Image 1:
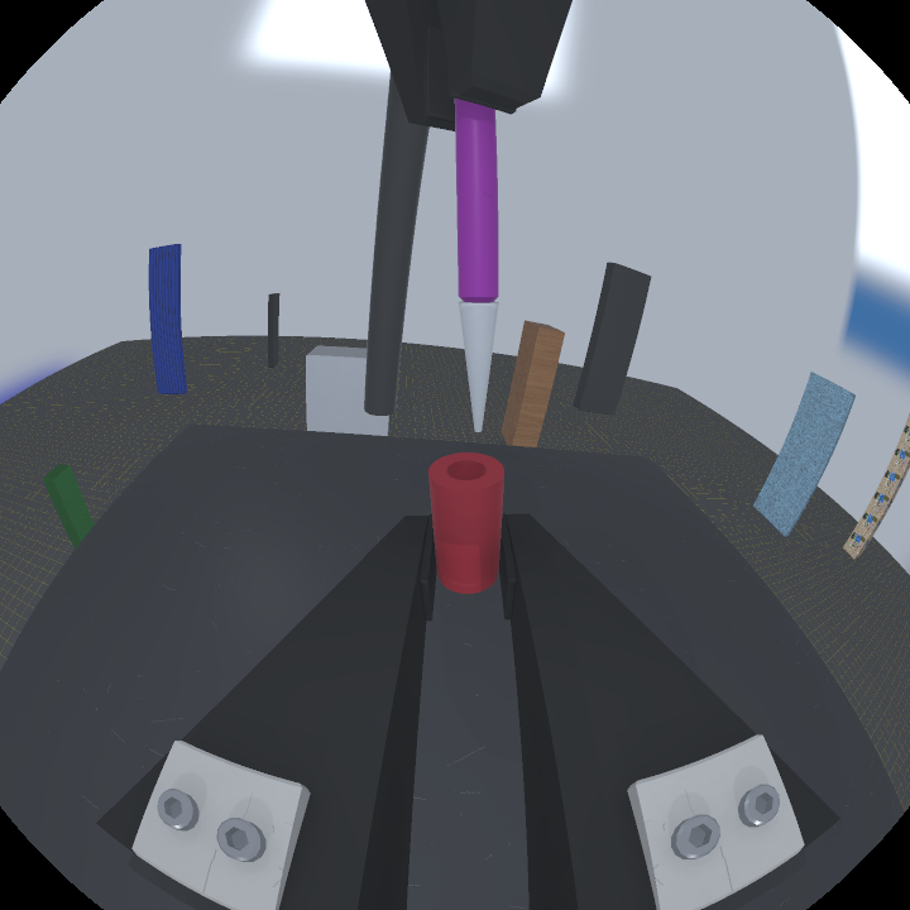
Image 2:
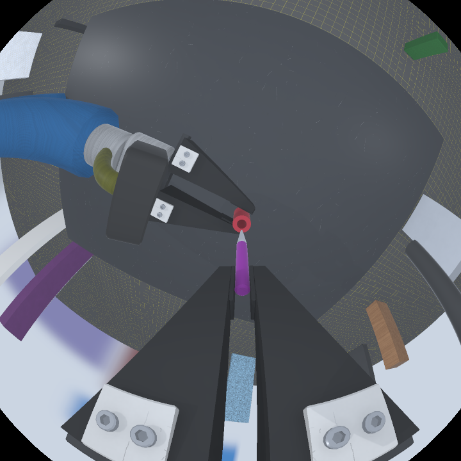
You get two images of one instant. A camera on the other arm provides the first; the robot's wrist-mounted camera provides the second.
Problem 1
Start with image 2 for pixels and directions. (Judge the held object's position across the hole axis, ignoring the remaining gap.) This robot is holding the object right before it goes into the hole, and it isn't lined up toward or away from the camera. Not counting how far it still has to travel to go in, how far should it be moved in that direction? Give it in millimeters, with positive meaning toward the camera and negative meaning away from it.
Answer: +2.7 mm
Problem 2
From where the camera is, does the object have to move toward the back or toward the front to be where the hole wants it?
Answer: front
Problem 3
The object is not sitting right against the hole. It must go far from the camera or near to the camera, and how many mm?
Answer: Near to the camera, by 2.7 mm.
